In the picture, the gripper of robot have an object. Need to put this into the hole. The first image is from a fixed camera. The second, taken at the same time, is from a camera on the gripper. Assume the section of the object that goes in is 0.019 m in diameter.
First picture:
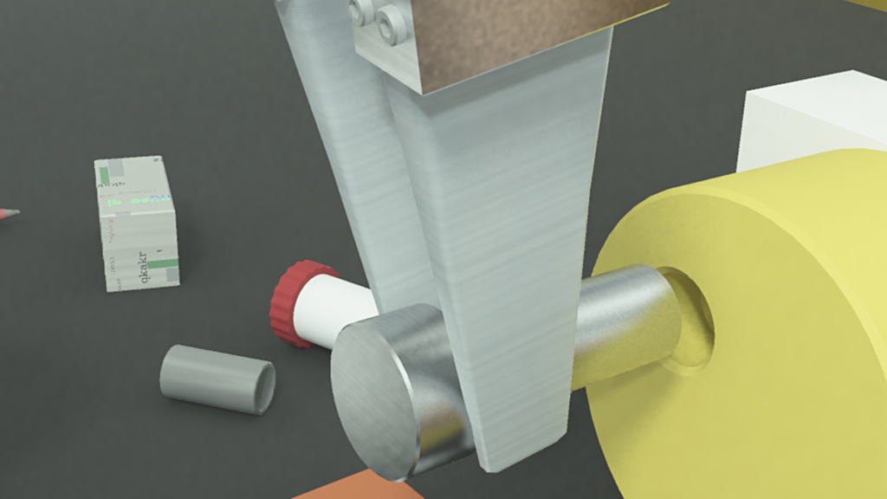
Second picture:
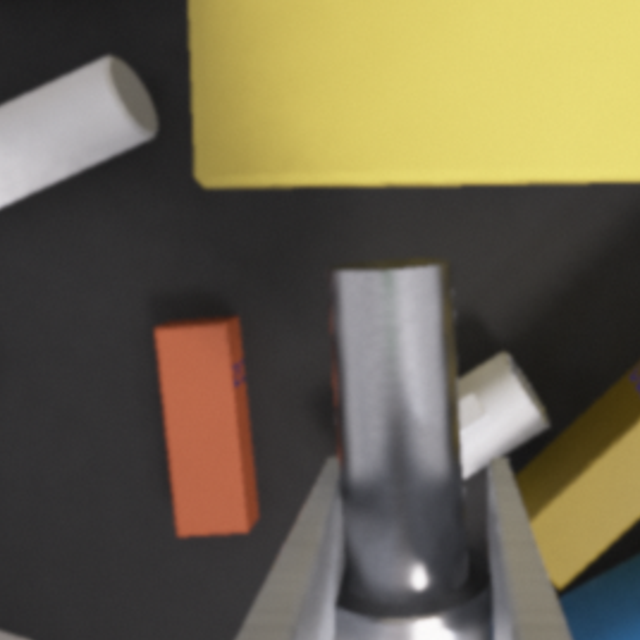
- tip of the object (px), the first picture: [646, 311]
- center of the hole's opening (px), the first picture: [674, 321]
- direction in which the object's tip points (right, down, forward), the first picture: [0.82, -0.22, 0.53]
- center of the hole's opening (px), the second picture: [366, 184]
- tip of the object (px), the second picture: [389, 264]
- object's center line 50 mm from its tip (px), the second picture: [408, 583]
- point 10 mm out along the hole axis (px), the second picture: [367, 246]
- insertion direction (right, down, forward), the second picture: [-0.02, -1.00, -0.07]
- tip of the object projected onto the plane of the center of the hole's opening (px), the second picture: [387, 183]
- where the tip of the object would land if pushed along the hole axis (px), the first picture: [693, 296]
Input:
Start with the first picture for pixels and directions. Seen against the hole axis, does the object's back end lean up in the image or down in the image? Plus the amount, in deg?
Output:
down, 1°
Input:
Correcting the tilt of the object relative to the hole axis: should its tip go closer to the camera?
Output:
yes
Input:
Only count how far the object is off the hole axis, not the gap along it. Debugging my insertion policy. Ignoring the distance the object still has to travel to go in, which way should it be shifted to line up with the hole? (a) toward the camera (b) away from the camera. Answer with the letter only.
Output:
b
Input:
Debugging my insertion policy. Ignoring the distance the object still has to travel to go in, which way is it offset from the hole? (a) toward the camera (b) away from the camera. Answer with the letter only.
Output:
a
